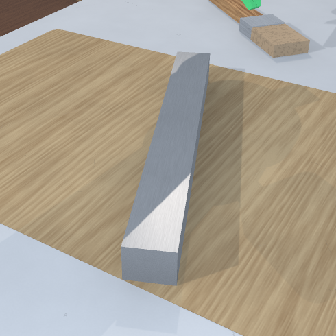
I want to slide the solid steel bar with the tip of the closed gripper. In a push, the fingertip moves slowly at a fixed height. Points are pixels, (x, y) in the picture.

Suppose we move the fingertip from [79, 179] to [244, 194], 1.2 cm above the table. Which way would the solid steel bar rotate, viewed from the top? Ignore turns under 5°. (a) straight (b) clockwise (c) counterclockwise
c
